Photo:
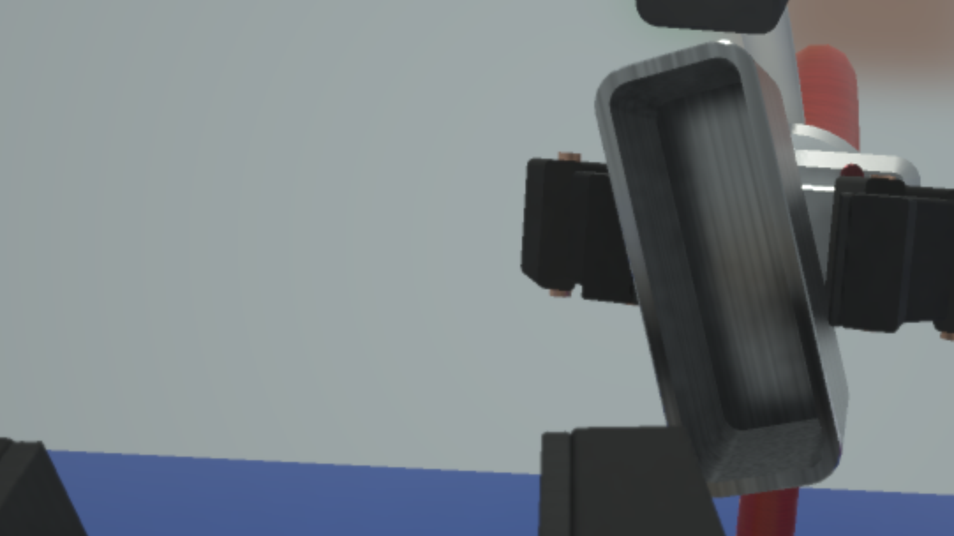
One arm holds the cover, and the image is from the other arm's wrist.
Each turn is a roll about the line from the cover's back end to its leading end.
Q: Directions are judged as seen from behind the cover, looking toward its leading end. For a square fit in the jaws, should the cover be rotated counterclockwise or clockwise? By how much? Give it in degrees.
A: counterclockwise, 18°

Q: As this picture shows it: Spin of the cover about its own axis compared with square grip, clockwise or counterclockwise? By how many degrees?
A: counterclockwise, 18°
